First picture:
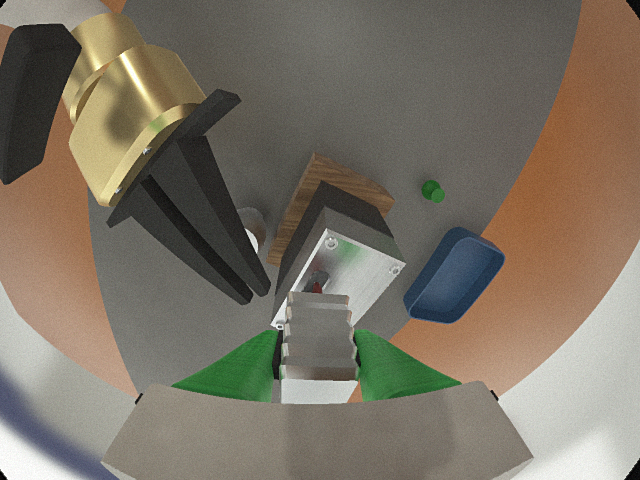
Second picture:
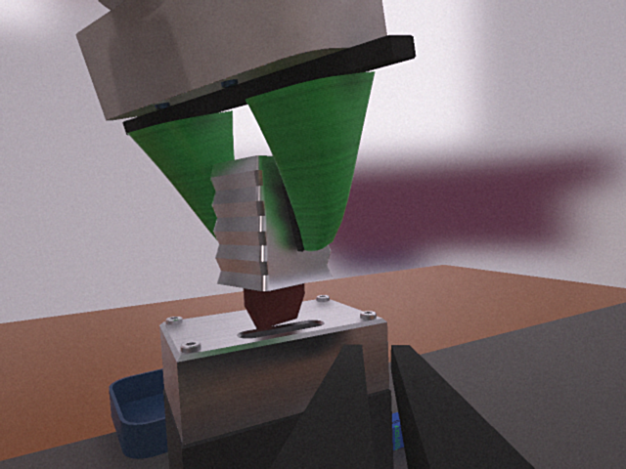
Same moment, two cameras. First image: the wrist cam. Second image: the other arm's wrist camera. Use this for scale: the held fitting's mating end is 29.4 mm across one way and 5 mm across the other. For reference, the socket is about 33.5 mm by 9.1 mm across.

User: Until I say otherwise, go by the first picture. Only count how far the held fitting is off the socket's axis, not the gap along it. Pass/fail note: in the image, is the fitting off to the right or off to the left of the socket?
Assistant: Off to the right
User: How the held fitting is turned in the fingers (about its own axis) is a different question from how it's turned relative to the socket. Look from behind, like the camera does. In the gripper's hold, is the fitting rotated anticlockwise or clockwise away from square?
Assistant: It's rotated clockwise by 7 degrees.
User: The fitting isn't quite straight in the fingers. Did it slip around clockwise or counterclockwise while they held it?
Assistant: It slipped around clockwise, 7 degrees.
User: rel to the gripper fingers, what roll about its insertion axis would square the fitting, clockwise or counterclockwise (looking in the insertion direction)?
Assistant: counterclockwise
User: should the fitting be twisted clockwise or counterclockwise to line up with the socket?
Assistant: clockwise
